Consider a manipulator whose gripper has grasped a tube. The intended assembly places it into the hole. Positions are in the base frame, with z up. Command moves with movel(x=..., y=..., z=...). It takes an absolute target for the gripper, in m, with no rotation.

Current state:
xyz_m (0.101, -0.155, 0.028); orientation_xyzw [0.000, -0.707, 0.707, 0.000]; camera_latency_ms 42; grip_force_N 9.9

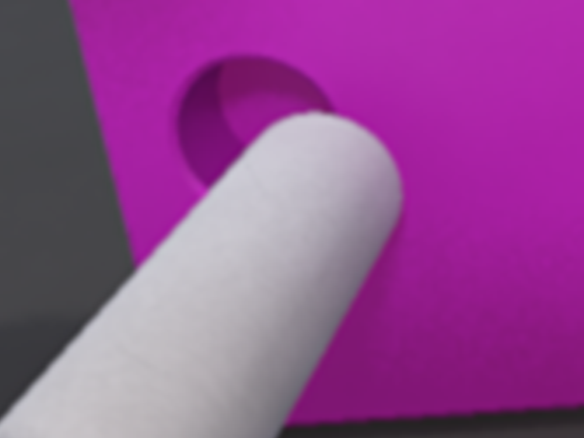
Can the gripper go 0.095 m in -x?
movel(x=0.006, y=-0.155, z=0.028)
